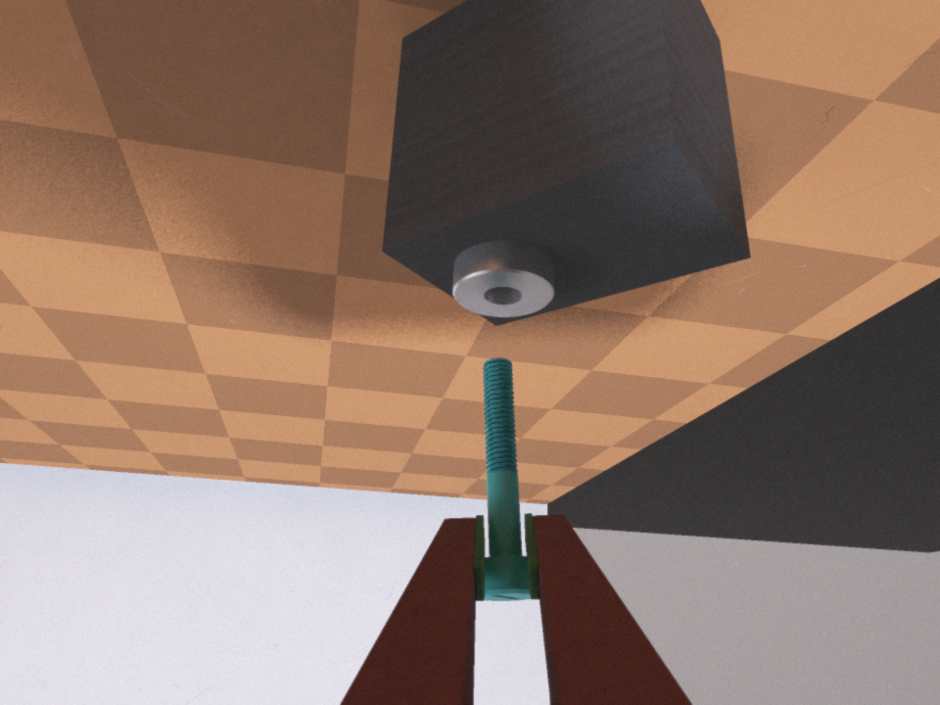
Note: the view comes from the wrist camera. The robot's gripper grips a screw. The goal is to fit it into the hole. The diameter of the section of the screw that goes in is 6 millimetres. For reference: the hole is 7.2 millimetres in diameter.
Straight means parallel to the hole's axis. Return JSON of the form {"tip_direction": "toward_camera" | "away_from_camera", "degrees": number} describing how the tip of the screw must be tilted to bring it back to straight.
{"tip_direction": "toward_camera", "degrees": 3}
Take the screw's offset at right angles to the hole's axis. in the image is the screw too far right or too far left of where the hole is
too far left
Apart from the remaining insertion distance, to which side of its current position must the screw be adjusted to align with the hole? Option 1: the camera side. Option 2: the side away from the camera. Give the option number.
1
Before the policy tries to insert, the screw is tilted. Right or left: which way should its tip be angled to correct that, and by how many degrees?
Right, 3 degrees
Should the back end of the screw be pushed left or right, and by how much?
Left, 3°
